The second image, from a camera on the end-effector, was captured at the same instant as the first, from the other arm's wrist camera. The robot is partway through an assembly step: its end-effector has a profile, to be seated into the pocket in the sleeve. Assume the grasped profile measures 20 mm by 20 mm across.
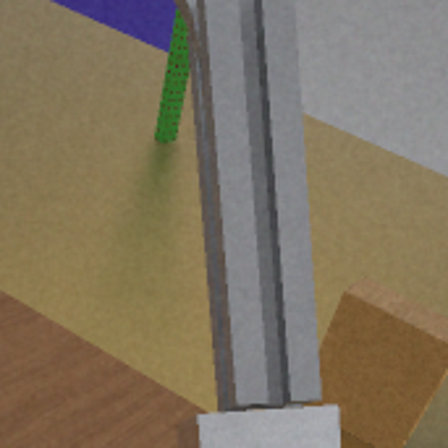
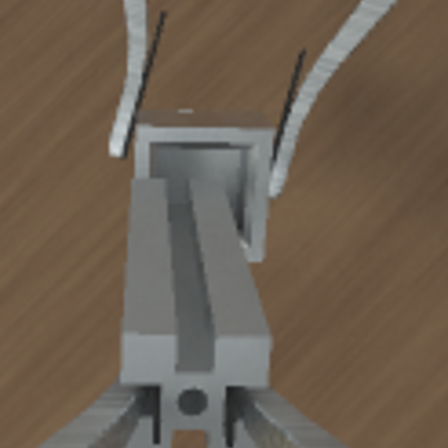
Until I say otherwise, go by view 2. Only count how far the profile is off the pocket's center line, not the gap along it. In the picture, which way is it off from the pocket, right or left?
left

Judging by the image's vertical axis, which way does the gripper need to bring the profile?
Up

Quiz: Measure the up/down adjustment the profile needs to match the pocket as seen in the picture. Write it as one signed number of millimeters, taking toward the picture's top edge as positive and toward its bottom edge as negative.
+5.6 mm
